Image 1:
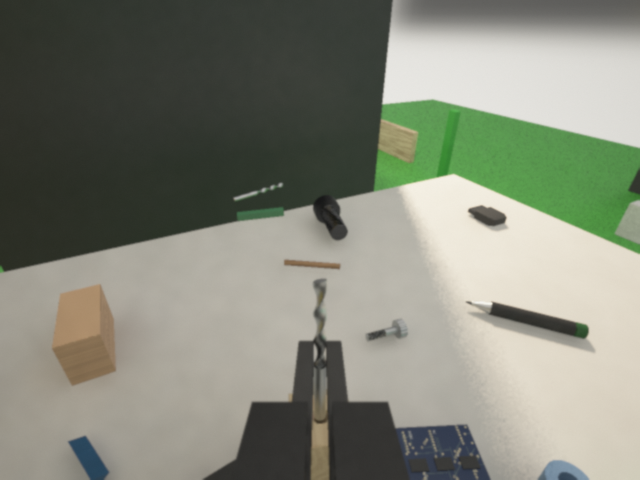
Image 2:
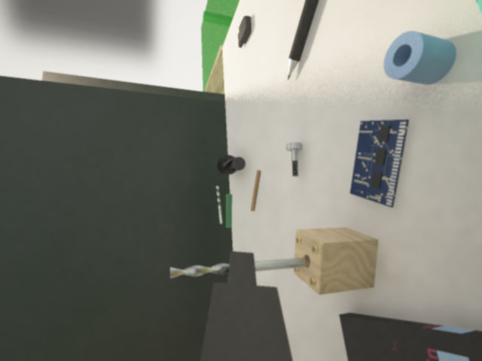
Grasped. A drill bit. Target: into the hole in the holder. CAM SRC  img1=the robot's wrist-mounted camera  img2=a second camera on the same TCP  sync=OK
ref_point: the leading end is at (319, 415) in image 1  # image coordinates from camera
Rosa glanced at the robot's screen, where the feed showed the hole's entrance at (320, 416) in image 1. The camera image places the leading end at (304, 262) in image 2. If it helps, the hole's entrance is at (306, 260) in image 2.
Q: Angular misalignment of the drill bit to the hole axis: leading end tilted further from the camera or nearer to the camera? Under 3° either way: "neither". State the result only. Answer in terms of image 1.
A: neither
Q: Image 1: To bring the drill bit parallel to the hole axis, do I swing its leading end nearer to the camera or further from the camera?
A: further
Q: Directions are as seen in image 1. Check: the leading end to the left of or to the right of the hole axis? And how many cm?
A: 0.04 cm left
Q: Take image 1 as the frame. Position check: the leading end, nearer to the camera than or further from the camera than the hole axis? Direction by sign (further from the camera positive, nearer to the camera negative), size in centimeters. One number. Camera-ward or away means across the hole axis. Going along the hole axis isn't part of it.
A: -0.11
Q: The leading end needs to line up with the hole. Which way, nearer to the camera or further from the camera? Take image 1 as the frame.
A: further
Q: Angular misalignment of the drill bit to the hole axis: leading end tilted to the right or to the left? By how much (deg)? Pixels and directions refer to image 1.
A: 1° right
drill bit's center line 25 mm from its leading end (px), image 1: (319, 380)
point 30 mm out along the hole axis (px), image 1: (321, 375)
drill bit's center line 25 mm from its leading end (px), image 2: (266, 265)
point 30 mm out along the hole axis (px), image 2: (261, 264)
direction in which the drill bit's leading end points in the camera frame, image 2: [0.96, 0.02, 0.28]
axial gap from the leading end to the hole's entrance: 0.19 cm
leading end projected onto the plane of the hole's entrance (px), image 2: (307, 262)
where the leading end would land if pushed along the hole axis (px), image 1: (319, 418)
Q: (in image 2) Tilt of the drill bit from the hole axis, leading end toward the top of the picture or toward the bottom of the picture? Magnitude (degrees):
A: 1° down
